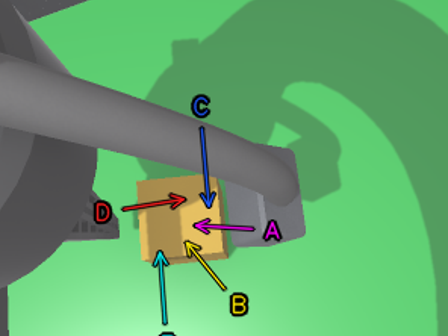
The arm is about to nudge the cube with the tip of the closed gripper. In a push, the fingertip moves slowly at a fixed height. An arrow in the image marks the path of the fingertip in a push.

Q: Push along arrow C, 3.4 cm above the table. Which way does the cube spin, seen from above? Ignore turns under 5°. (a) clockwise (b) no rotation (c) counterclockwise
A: a

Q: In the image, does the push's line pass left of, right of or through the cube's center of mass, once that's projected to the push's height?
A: Right of it
